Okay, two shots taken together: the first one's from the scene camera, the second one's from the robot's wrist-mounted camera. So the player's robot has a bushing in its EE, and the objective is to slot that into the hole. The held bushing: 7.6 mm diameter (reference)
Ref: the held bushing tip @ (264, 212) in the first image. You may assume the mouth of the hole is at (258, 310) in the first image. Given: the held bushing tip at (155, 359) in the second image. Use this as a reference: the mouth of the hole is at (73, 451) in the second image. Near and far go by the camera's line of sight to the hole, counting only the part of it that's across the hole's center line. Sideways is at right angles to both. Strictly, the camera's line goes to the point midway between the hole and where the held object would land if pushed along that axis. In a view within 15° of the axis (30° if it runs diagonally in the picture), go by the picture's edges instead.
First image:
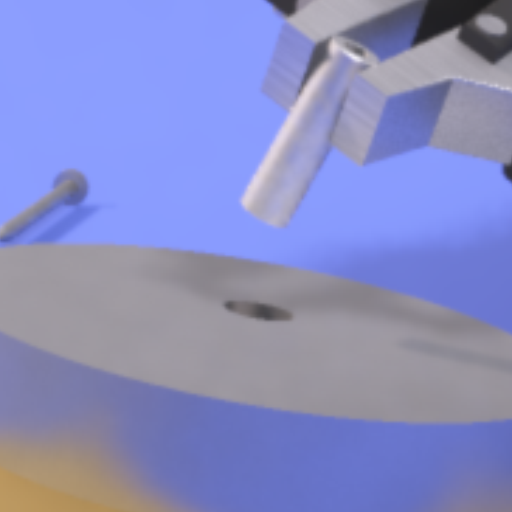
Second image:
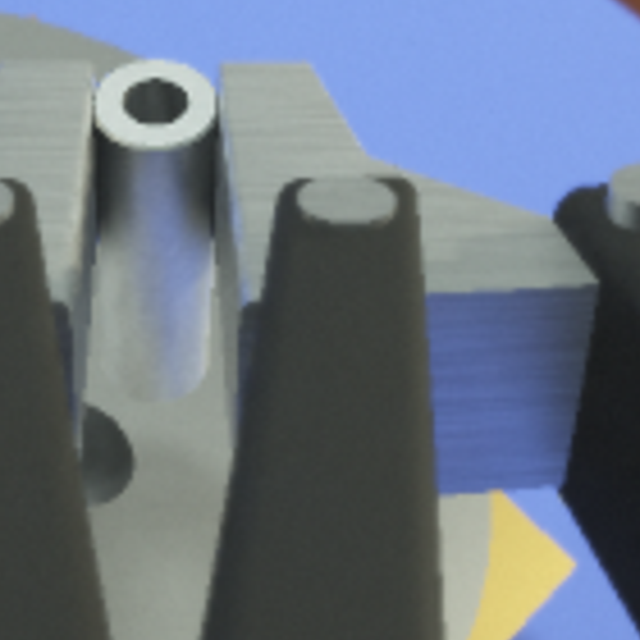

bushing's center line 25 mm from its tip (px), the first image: (349, 63)
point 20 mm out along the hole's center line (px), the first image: (283, 172)
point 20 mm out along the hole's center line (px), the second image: (162, 310)
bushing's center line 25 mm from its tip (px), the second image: (155, 126)
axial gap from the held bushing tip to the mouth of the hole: 14 mm
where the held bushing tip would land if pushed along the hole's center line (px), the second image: (94, 452)
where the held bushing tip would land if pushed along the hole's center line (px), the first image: (247, 307)
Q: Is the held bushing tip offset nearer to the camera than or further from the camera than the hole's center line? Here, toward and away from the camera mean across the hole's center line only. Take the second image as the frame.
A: further
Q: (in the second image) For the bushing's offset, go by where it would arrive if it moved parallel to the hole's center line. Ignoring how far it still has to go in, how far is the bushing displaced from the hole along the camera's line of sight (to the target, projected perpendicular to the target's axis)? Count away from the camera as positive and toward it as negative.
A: +1 mm
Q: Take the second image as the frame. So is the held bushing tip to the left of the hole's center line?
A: no
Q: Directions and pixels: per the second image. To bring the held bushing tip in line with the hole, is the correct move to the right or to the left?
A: left
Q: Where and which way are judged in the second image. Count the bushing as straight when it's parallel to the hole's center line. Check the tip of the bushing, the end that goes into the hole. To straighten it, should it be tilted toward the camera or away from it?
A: Toward the camera
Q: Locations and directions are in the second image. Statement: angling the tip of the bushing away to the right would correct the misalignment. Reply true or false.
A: false
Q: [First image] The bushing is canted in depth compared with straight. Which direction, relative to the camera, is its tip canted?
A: Away from the camera
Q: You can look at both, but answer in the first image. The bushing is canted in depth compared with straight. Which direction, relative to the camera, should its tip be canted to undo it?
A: Toward the camera
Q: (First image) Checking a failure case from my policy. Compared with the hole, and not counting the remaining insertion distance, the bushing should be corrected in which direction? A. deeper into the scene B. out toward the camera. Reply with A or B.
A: B
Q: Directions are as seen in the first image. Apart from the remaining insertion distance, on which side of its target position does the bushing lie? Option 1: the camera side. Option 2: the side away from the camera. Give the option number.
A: 2
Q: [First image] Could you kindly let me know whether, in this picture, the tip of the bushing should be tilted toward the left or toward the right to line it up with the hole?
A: The tip should be tilted toward the right.
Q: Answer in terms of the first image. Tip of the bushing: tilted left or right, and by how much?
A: Left by 18.4°
